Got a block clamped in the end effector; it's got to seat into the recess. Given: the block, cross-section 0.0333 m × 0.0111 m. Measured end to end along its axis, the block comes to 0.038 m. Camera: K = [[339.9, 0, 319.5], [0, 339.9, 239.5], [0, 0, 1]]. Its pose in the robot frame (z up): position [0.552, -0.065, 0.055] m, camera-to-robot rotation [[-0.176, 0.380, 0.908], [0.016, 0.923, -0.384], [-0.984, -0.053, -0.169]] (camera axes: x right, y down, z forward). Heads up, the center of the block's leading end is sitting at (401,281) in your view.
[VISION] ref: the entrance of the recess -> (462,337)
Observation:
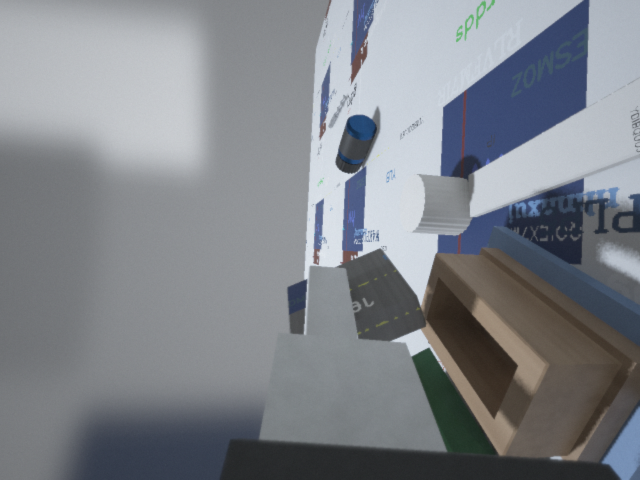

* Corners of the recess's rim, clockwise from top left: (438,276), (518,365), (494,419), (426,319)
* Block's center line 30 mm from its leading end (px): (315,317)
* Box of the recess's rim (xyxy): [426, 276, 518, 419]
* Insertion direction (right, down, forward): [0.98, 0.05, 0.17]
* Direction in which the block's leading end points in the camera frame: [0.92, -0.39, -0.03]
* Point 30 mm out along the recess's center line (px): (359,337)
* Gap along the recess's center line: 12.0 mm
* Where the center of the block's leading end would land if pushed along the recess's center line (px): (436,283)
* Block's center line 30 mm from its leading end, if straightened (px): (309,278)

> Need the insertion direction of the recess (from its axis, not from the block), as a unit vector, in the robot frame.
[0.00, 0.00, -1.00]

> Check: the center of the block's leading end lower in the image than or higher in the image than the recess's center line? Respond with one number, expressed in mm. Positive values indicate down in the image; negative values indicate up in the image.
-16.0

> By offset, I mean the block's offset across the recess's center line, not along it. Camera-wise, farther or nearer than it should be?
Farther

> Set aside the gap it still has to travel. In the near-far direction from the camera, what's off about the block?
It's too far from the camera.

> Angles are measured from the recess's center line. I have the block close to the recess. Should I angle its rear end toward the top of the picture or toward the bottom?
Top

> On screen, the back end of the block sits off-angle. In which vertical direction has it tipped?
Down

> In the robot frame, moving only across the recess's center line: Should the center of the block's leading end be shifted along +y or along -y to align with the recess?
+y

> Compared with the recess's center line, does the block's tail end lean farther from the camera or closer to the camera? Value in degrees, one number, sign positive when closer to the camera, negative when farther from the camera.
-17

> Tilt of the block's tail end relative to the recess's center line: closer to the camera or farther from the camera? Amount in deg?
Farther, 17°

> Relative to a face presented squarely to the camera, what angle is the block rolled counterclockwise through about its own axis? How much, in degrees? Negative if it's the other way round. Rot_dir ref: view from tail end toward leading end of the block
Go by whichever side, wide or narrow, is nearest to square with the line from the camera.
-34
